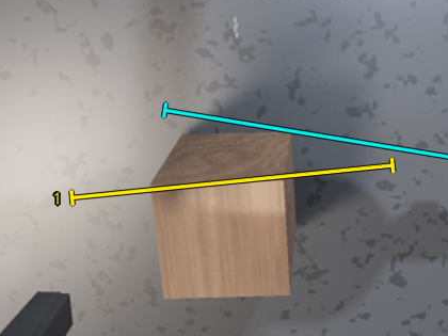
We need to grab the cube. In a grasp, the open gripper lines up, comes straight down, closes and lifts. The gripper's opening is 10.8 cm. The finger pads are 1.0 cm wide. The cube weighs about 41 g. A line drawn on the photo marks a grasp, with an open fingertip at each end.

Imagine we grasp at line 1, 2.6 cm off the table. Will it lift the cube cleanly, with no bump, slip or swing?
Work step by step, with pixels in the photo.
Open fingertips: [72, 197] and [392, 165]
Way in: clear.
The fingers overlap it by 1.5 cm from their tips.
Width at the pads: 4.1 cm
Once gripped, the pads press on it about 5° from head-on.
Weight: about 41 g
Center of mass: [232, 209], 1.3 cm horizontally from the middle of where it's gripped
The pads can hold that.
Answer: Yes
